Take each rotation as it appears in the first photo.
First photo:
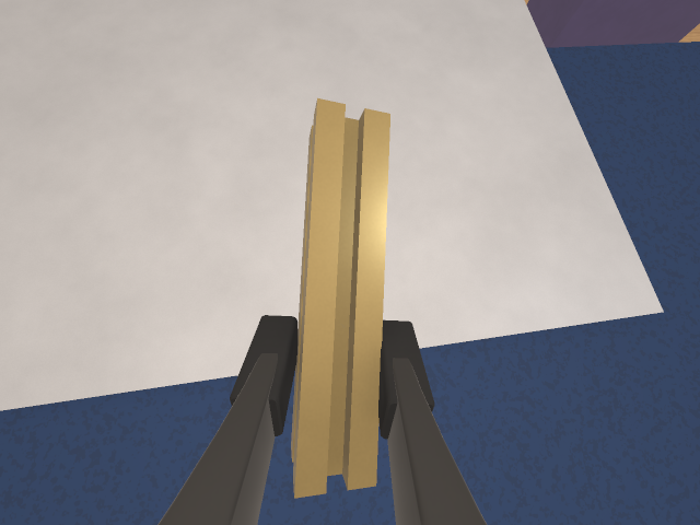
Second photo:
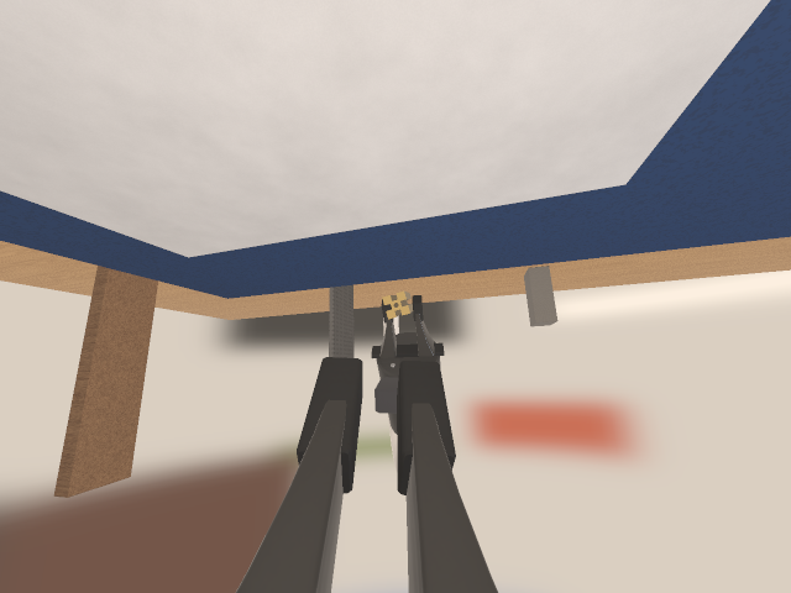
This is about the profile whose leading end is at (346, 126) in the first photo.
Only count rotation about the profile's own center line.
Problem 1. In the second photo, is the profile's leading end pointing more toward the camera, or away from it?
Toward

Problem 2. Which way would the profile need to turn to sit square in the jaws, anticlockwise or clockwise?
Anticlockwise

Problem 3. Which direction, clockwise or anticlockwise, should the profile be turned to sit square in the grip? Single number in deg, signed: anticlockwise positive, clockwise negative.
12
